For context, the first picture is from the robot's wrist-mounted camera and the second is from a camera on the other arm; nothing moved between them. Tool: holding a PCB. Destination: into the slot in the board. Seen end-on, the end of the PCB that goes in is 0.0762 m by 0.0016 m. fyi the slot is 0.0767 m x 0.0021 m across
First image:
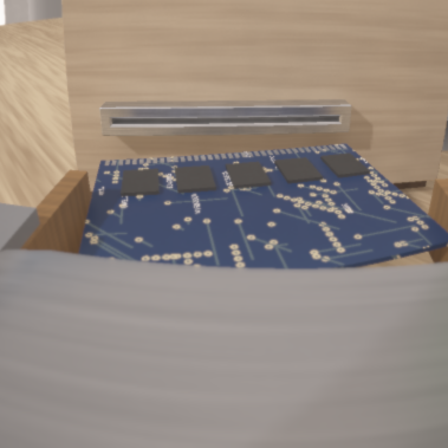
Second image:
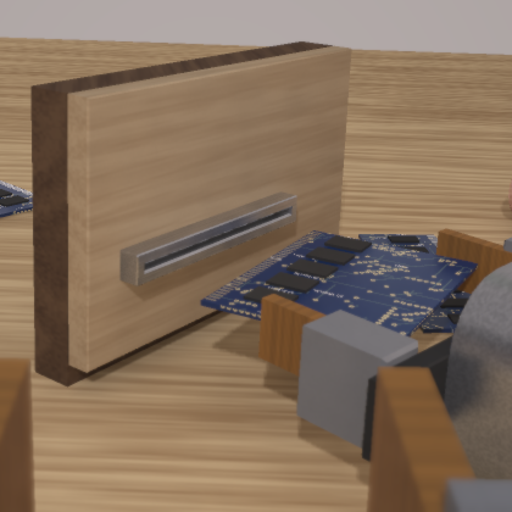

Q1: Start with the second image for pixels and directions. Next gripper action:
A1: Tilt the PCB's tail end 4° toward the bottom of the picture and 7° toward the viewer, pivoting on its leading end. Shift the PCB 5.0 mm toward the top of the picture and 2.4 mm toward the viewer. Then push it straight in.
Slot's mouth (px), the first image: (226,121)
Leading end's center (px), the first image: (228,155)
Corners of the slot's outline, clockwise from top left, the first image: (114,119), (336,116), (336,122), (115,125)
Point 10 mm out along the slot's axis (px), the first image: (227,132)
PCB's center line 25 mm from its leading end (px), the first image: (245,194)
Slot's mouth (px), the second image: (225,236)
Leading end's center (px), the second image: (262,264)
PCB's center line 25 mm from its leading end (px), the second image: (334,280)
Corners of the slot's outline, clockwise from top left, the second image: (148,263), (289,208), (289,214), (148,270)
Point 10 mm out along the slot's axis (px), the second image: (249,244)
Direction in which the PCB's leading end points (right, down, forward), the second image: [-0.86, -0.15, 0.49]
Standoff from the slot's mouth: 15.1 mm
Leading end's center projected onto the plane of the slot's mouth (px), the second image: (224,252)
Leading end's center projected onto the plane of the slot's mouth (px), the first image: (227,136)
